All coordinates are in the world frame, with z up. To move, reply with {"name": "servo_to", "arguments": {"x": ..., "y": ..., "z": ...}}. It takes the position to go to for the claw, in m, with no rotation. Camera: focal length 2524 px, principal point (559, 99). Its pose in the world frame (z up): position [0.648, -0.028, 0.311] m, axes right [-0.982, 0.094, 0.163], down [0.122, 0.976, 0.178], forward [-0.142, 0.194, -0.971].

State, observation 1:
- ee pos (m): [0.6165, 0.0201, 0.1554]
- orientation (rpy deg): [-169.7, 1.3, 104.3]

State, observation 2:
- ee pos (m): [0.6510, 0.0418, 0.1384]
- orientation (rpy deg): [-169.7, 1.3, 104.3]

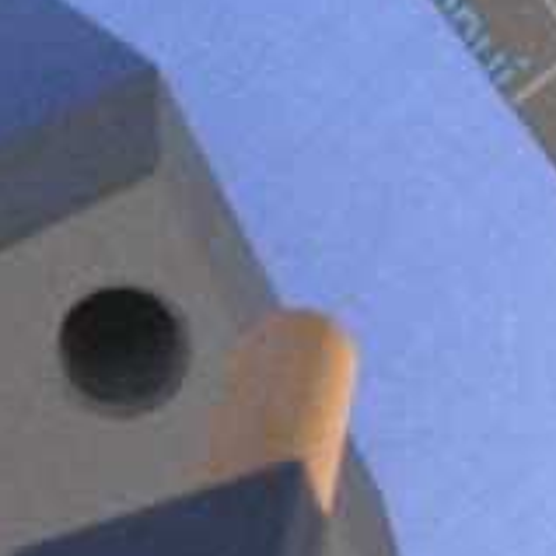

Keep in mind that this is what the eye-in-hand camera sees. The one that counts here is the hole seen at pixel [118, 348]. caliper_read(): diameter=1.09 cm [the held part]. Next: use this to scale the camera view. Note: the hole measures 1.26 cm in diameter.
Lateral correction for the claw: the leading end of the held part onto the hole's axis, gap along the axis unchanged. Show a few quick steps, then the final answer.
Now at [0.6510, 0.0418, 0.1384]
Move by [0.0171, 0.0044, 0.0000]
x: 0.6510 + 0.0171 = 0.6681
y: 0.0418 + 0.0044 = 0.0462
z: 0.1384 + 0.0000 = 0.1384
Answer: {"name": "servo_to", "arguments": {"x": 0.6681, "y": 0.0462, "z": 0.1384}}
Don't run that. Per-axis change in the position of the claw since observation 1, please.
[0.0345, 0.0217, -0.0170]
